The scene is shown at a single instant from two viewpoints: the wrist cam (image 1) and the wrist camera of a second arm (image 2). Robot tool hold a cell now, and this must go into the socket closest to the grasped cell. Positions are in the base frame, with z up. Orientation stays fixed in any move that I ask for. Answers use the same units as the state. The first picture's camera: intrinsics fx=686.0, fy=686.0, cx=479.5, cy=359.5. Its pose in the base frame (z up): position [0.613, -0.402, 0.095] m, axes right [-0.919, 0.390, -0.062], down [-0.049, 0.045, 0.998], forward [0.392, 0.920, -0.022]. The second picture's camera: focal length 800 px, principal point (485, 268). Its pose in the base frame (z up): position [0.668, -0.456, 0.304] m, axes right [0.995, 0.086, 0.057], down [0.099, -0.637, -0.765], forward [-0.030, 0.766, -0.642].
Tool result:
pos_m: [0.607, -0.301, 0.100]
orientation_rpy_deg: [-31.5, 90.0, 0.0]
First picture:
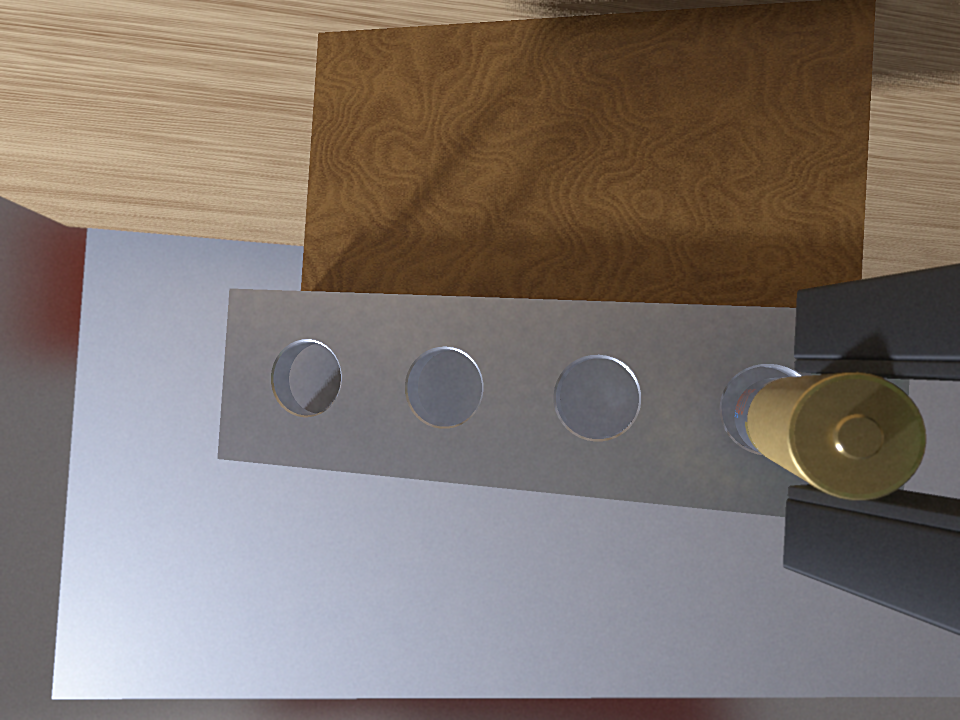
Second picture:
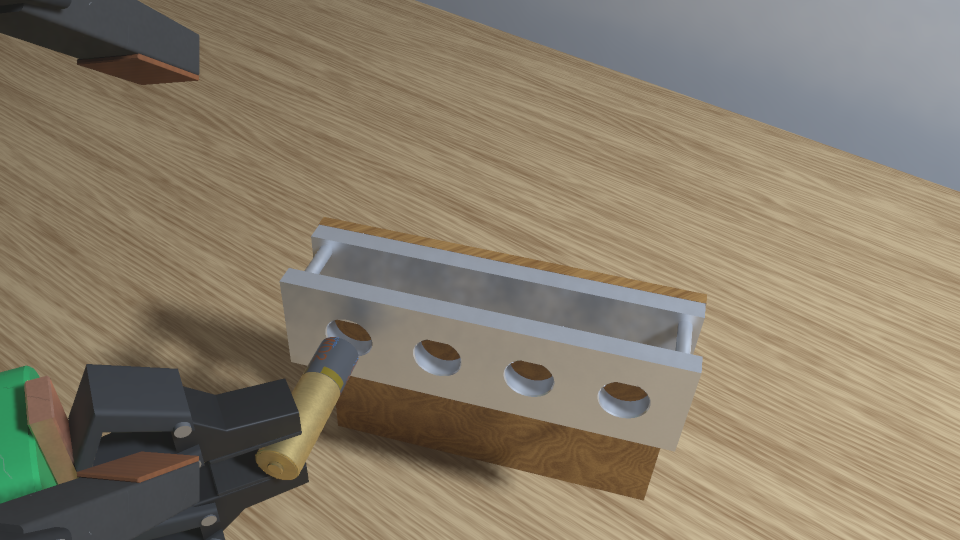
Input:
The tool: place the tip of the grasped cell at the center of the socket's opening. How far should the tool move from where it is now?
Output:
[0.001, 0.008, -0.001]
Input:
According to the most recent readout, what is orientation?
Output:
[-31.5, 90.0, 0.0]
